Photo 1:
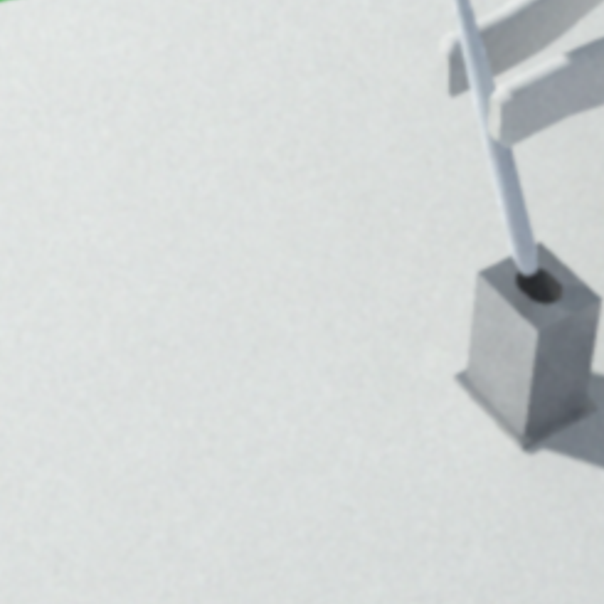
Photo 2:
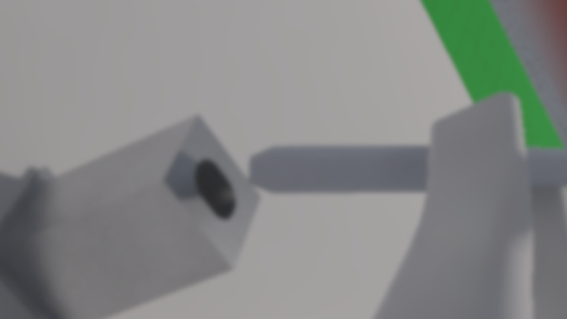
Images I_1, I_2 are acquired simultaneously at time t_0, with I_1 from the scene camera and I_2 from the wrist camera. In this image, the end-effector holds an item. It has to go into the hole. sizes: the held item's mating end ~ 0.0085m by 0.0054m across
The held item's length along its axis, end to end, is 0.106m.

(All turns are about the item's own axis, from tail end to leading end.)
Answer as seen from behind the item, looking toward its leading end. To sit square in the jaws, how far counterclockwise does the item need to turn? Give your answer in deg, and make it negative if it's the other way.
27
